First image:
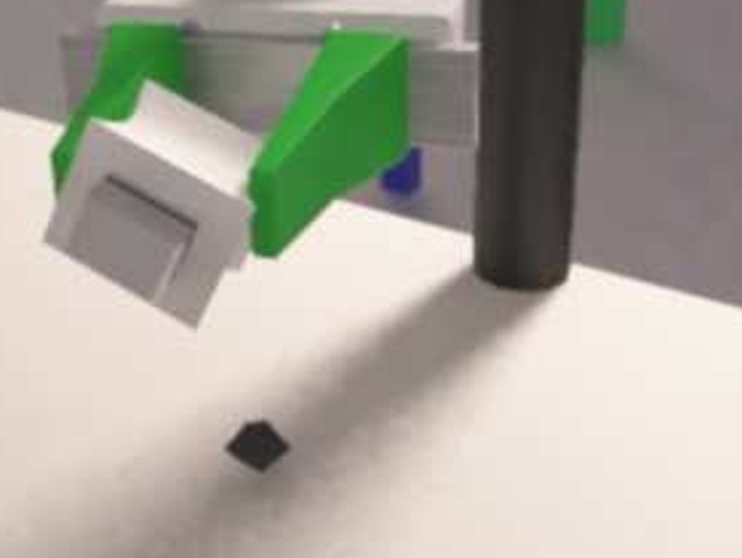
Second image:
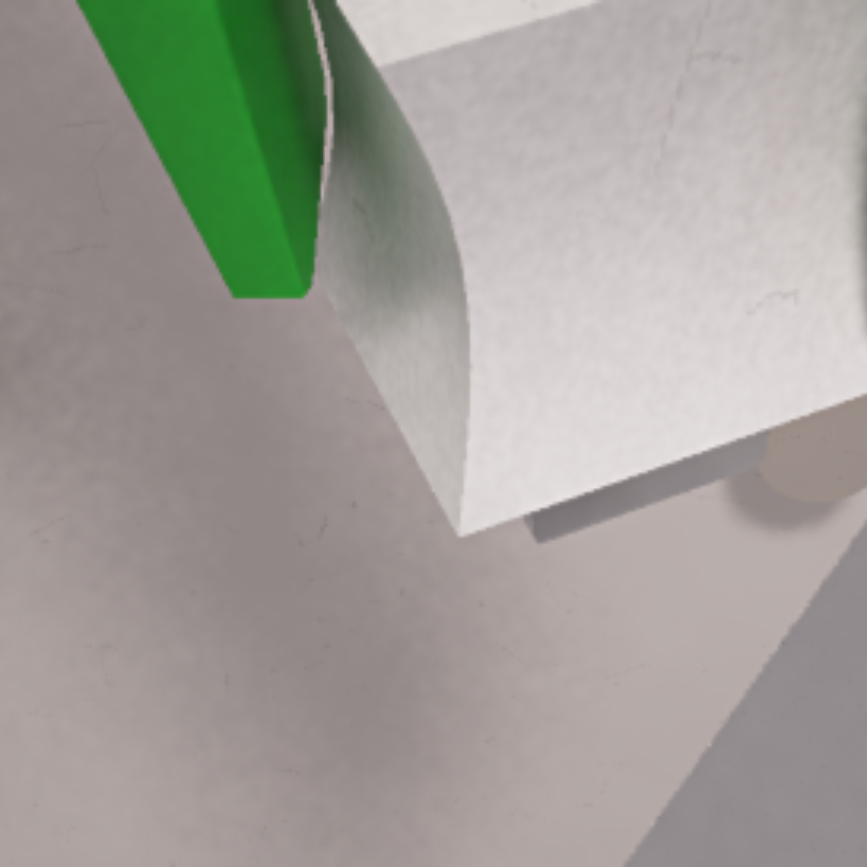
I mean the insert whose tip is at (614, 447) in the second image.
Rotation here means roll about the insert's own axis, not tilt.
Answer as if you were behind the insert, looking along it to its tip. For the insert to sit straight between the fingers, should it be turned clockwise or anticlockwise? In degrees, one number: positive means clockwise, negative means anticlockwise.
25
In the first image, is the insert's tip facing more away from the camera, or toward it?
toward
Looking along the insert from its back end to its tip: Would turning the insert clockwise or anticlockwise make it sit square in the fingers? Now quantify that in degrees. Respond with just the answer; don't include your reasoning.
clockwise, 25°
